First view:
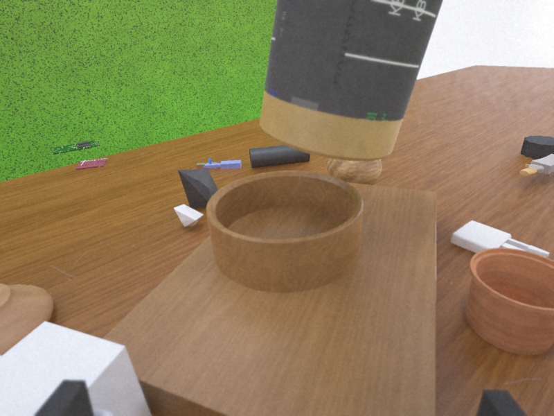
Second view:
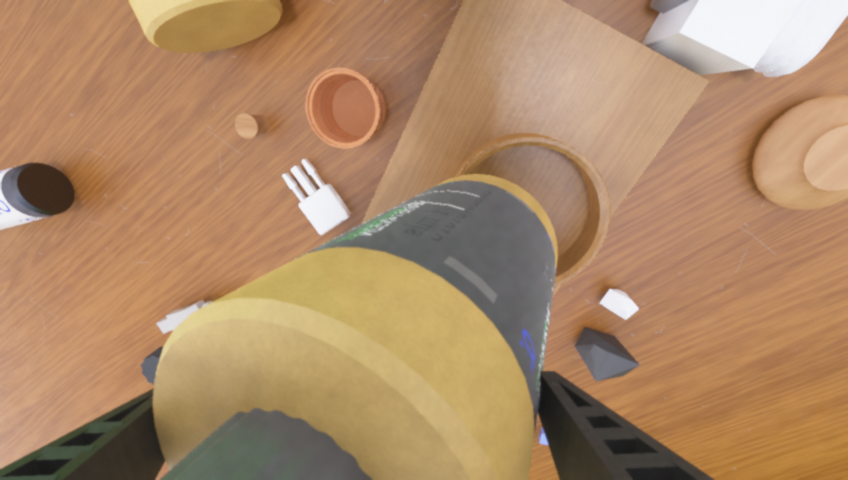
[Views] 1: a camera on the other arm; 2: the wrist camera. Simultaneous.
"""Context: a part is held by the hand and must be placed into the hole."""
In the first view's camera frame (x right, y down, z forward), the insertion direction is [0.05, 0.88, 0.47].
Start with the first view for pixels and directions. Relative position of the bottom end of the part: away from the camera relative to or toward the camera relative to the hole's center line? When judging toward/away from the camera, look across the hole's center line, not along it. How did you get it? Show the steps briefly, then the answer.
The first view: leading end at (324, 137), hole at (283, 199)
The second view: leading end at (478, 249), hole at (524, 220)
Let g be the gap along the axis, d the offset away from the first view's camera, and s the offset to the right in the first view
s ≈ 20.3 mm
In the first view it looks 28.1 mm out along the axis: 0.89 g + 0.45 d - 0.03 s = 28.1
In the second view it looks 5.0 mm out along the axis: 0.3 g + 0.82 d - 0.49 s = 5.0
Solving: g = 28.3 mm, d = 7.9 mm
So: away

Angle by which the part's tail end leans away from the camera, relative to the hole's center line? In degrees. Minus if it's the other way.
1

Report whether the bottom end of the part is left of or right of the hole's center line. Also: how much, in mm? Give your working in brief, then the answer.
Leading end at (324, 137), hole at (283, 199)
Gap along the axis ≈ 28.2 mm
Pushed straight in, it lands at (323, 191)
Its miss has a component of 40.3 px right
Scale that way ≈ 1.98 px/mm
Offset = 40.3 / 1.98 = 20.4 mm
So: right, 20.4 mm

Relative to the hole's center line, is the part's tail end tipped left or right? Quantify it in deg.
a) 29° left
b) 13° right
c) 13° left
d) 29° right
b
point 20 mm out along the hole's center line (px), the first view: (281, 161)
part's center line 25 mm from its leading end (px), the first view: (337, 82)
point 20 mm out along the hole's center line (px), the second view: (529, 233)
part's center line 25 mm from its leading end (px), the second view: (462, 271)
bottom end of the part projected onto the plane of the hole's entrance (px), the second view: (478, 228)
